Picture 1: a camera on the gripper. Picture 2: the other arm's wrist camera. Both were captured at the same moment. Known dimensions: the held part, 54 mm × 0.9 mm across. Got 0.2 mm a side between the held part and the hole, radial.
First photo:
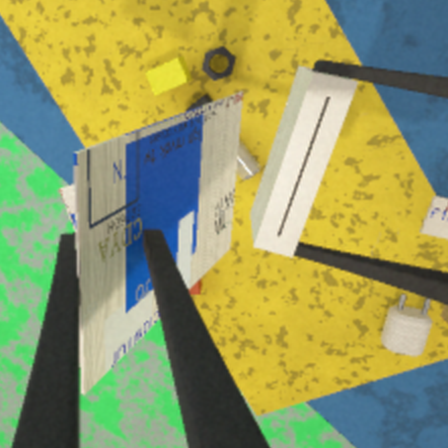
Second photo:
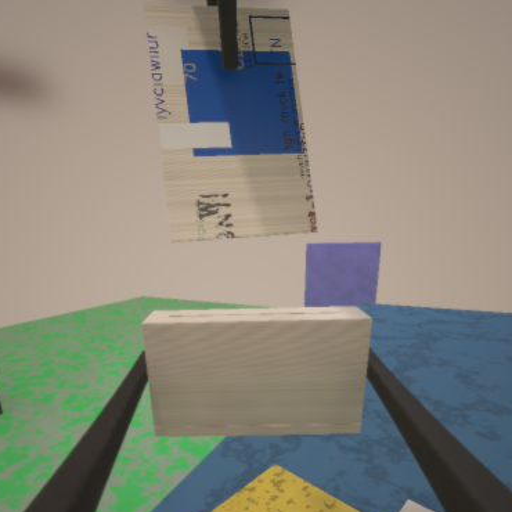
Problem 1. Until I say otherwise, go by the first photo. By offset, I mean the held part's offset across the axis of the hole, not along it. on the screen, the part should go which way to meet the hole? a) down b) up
a
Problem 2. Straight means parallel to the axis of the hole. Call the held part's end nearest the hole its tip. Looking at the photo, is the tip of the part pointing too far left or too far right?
It's pointing too far right.
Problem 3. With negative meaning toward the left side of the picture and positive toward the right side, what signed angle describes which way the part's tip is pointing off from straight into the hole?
+20°
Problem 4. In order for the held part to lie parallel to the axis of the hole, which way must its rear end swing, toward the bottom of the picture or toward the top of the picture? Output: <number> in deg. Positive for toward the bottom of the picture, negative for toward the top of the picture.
-2
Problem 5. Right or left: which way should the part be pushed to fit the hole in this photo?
It should be pushed to the right.
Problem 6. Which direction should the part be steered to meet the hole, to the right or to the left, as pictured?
It should be steered to the right.
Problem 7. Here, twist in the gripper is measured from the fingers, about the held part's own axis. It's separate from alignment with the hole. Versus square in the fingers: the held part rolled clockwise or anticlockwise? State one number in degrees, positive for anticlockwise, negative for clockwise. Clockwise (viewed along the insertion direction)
-2
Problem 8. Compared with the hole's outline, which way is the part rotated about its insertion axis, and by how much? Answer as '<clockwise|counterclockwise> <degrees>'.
counterclockwise 11
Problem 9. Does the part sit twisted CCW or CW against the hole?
It sits twisted 11° CCW.
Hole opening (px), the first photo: (302, 170)
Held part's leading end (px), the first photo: (235, 174)
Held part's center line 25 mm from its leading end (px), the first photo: (204, 196)
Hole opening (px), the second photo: (255, 314)
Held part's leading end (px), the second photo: (247, 237)
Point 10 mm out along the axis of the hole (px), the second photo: (254, 282)
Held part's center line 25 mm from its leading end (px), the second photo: (238, 169)
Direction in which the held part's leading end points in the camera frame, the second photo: [0.12, 0.99, -0.03]
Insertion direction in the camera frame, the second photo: [0.03, 0.95, 0.31]
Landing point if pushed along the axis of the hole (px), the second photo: (247, 297)
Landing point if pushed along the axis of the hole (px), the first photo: (234, 158)
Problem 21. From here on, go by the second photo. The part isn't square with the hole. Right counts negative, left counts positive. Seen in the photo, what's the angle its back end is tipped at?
6°
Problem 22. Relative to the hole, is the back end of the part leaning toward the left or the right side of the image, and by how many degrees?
Toward the left side, 6 degrees
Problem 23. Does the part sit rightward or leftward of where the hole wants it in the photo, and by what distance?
Leftward, 2.4 mm
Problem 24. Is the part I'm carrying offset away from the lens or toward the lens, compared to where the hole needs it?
It's offset away from the lens.
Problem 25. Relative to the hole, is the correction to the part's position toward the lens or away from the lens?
Toward the lens
